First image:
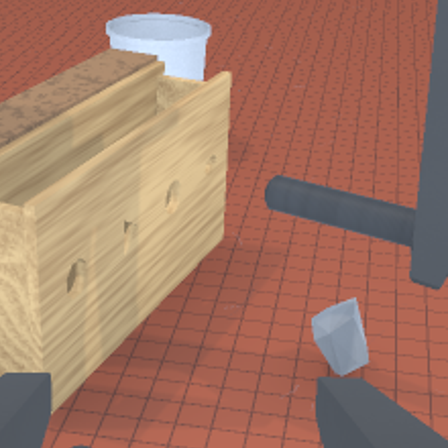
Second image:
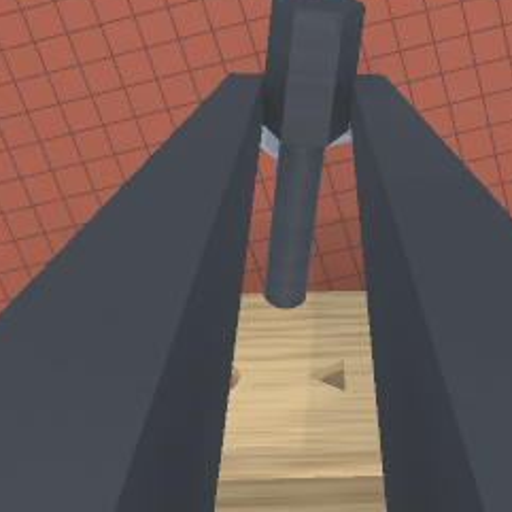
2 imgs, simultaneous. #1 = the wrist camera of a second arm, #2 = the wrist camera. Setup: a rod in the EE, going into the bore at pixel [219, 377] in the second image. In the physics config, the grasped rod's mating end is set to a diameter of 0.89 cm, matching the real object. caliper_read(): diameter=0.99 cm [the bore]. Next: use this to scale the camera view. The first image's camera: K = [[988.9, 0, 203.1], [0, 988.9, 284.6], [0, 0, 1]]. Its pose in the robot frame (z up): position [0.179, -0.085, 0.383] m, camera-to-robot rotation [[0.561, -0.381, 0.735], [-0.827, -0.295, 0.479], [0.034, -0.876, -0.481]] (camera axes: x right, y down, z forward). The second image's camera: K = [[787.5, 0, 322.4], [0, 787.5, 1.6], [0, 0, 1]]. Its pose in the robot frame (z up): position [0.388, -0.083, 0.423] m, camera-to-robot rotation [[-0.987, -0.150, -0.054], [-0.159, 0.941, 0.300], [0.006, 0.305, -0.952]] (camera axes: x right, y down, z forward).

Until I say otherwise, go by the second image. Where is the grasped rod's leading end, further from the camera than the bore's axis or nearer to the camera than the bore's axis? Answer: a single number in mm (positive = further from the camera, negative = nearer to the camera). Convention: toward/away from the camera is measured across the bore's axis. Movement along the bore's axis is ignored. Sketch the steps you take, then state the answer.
The second image: leading end at (284, 298), bore at (219, 377)
The first image: leading end at (270, 191), bore at (173, 197)
Let g be the gap along the axis, d the offset away from the second image's camera, and s the offset to the right in the second image
s ≈ 15.6 mm
In the second image it looks 12.8 mm out along the axis: 0.74 g + 0.68 d - 0.03 s = 12.8
In the first image it looks -6.4 mm across the axis (down is positive): 0.84 d + 0.55 s = -6.4
Solving: g = 34.3 mm, d = -17.8 mm
So: -17.8
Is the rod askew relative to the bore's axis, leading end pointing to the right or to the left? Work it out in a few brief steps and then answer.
Leading end at (284, 298)
50 mm back along its center line: (310, 78)
If it were straight, that would be at (272, 76)
The difference has a component of 36.6 px to the right
At about 5.3 px/mm, that's 36.6 / 5.3 = 6.9 mm
Its rear end leans asin(6.9 / 50) = 8° that way, so its leading end points to the left
So: Left
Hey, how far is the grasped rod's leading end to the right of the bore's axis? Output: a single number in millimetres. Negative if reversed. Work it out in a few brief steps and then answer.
Leading end at (284, 298), bore at (219, 377)
Gap along the axis ≈ 34.5 mm
Pushed straight in, it lands at (290, 429)
Its miss has a component of 68.1 px to the right
Scale that way ≈ 4.38 px/mm
Offset = 68.1 / 4.38 = 15.5 mm
So: 15.5
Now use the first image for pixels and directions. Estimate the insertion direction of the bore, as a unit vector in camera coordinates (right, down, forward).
[-0.92, -0.22, 0.33]
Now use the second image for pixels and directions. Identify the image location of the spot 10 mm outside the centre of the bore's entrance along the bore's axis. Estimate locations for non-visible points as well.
(216, 343)
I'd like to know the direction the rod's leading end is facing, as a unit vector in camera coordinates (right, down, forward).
[-0.11, 0.94, 0.31]
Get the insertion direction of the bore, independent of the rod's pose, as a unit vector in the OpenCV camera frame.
[0.03, 0.95, 0.30]
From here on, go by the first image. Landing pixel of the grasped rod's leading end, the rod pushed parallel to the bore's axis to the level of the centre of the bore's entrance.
(145, 166)
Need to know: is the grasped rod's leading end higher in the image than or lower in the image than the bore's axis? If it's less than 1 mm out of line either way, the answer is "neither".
Higher
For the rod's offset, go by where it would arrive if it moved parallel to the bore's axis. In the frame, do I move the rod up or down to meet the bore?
down
